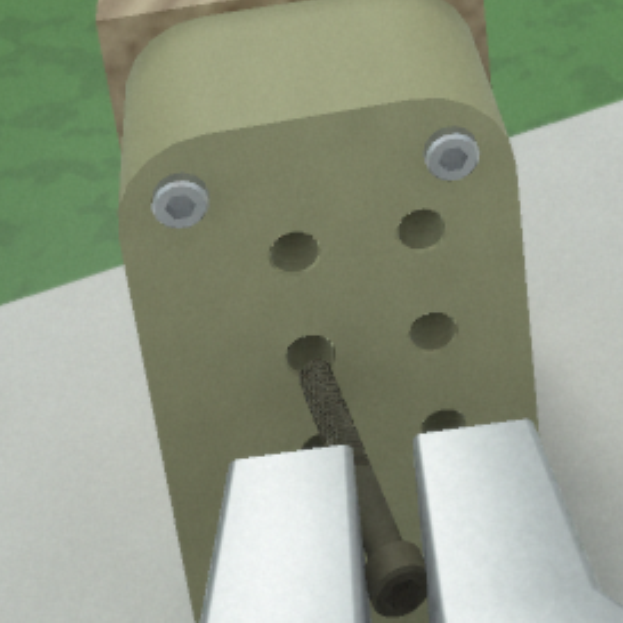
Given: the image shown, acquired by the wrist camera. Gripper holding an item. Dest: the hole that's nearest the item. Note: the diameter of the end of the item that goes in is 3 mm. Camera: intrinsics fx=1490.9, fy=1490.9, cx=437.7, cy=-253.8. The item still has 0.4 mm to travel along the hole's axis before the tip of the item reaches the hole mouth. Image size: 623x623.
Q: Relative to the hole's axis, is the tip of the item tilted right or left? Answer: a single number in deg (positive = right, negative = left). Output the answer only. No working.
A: -11
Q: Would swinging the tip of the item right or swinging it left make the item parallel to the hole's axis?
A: Right
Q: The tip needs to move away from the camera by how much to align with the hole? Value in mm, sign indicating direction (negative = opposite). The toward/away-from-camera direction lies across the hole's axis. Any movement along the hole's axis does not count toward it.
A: -1.5
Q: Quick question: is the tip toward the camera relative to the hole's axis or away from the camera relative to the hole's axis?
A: Away
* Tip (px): [314, 373]
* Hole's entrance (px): [310, 356]
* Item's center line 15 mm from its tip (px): [366, 502]
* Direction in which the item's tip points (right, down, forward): [-0.34, -0.30, 0.89]
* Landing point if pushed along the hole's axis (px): [313, 369]
